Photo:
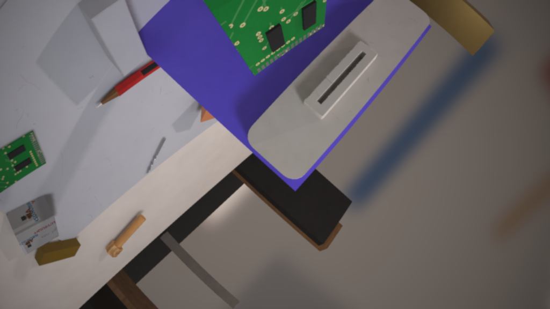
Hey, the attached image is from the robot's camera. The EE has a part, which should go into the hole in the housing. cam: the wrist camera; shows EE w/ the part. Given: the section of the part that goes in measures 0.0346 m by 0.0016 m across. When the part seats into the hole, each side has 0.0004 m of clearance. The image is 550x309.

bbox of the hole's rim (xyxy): [316, 50, 366, 104]
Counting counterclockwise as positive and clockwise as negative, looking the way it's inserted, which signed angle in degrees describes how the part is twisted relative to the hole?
-12°
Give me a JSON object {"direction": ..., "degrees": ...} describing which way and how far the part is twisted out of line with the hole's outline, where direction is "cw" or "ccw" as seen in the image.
{"direction": "cw", "degrees": 12}
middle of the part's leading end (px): [288, 48]
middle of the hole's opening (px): [343, 75]
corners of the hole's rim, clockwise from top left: [362, 50], [366, 53], [321, 104], [316, 100]
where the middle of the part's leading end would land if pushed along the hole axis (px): [290, 70]
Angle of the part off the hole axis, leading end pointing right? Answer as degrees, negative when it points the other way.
1
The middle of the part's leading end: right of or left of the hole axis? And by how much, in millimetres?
24.5 mm left
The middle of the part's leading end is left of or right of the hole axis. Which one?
left
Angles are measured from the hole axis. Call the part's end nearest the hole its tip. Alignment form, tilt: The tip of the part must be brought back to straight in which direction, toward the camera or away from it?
The tip must be brought back 6° toward the camera.
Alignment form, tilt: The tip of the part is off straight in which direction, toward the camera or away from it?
The tip is off straight by 6° away from the camera.
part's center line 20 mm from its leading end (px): [284, 23]
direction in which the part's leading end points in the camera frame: [0.13, 0.02, 0.99]
